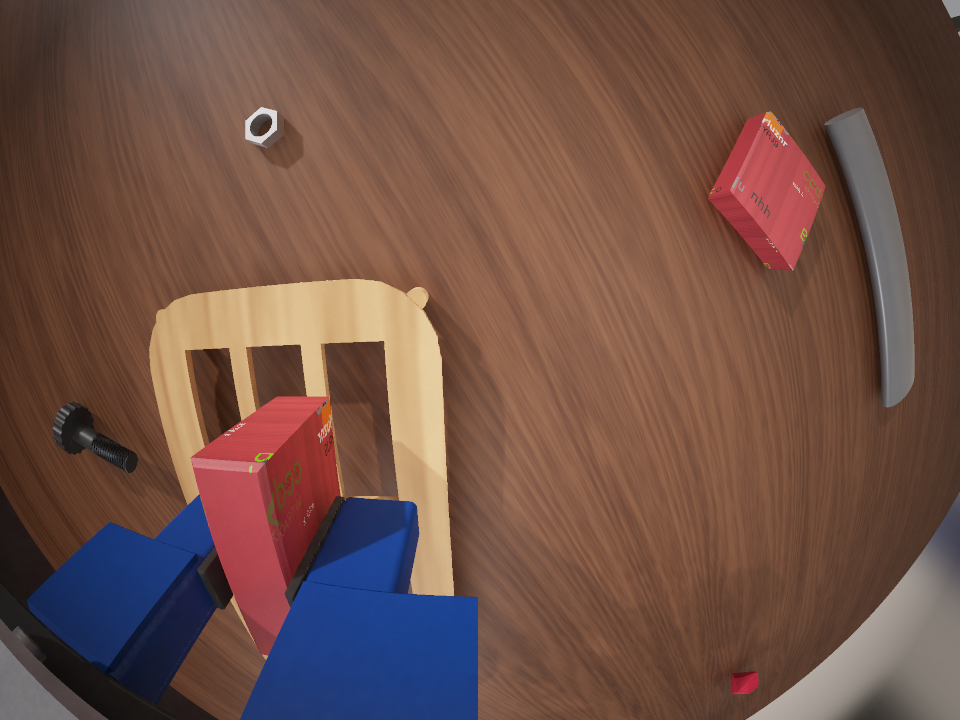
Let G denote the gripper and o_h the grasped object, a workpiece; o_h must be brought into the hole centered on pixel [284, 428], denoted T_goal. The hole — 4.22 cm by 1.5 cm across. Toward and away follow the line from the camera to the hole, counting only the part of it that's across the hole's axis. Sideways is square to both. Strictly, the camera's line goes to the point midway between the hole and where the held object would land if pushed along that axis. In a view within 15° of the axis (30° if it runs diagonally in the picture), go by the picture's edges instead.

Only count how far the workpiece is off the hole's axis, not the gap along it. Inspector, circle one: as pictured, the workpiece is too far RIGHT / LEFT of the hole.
Right
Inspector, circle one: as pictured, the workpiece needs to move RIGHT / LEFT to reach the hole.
Left
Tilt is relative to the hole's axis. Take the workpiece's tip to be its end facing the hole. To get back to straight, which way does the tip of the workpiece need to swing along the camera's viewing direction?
Toward the camera
